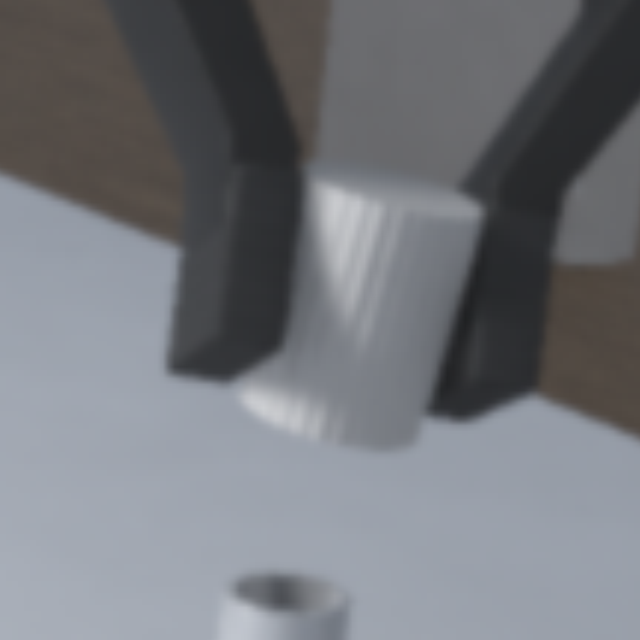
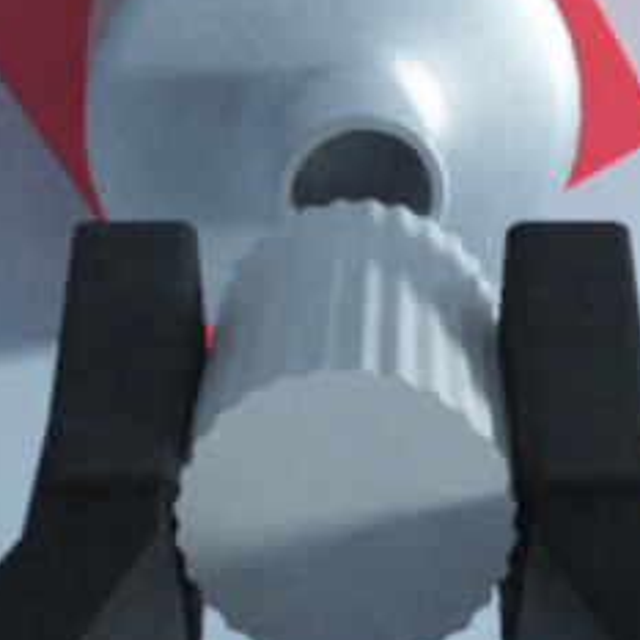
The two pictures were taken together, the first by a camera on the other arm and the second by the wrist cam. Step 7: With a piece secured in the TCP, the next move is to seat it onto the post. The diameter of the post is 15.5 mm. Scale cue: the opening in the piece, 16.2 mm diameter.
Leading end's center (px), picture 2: (358, 330)
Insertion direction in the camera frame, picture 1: [-0.07, 0.93, 0.36]
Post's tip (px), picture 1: (287, 592)
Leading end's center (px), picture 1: (328, 417)
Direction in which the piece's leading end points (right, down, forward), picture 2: [0.03, -0.32, 0.95]

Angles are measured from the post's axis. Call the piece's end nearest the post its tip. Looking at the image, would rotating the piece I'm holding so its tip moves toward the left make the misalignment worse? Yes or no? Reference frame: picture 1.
Yes
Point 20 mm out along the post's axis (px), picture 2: (395, 291)

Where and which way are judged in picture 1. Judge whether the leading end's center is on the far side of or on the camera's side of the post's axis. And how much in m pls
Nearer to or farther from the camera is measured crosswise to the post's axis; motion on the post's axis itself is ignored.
Far side, 0.003 m

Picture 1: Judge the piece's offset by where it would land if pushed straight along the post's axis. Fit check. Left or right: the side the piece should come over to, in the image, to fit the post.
Left

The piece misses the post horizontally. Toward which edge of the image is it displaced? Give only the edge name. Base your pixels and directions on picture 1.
right
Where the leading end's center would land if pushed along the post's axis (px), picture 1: (310, 586)
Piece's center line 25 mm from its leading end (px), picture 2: (346, 495)
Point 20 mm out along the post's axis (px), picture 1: (304, 436)
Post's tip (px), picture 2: (362, 197)
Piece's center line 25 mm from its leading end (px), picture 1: (385, 218)
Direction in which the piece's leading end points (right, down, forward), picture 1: [-0.23, 0.91, 0.34]

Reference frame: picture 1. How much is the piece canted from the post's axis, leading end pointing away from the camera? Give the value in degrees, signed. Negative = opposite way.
-1

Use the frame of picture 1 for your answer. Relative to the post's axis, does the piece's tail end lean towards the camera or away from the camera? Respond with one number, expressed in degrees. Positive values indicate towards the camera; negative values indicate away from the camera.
-1
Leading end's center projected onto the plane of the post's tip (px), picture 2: (326, 223)

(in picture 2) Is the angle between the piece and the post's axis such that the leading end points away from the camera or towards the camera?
Away

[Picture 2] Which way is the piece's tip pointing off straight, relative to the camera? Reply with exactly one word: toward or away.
away
